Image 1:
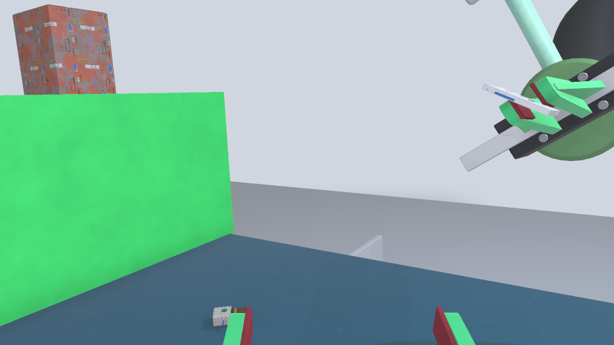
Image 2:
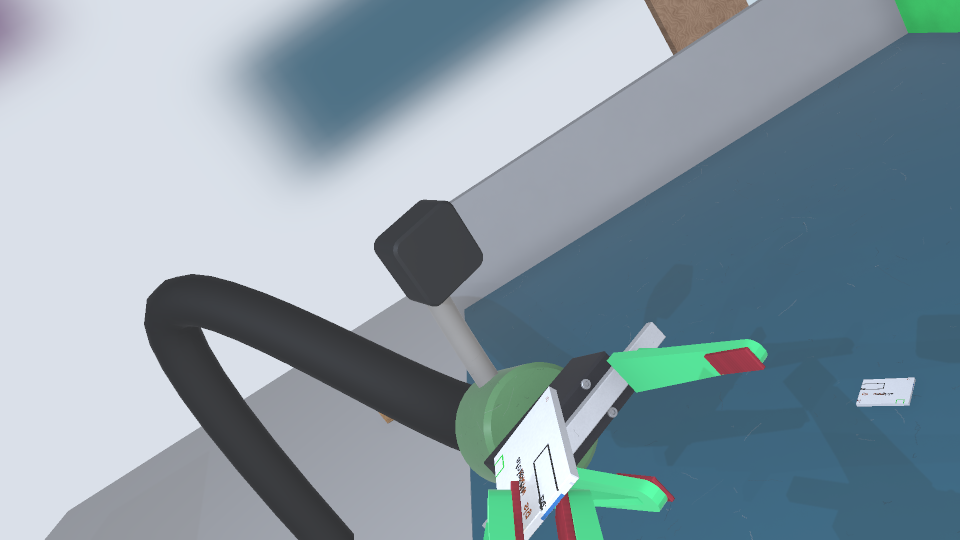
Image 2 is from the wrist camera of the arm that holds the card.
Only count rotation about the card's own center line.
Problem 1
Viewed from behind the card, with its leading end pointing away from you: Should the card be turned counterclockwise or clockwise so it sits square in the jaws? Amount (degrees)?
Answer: 32° counterclockwise

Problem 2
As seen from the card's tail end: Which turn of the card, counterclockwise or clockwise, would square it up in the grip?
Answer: Counterclockwise
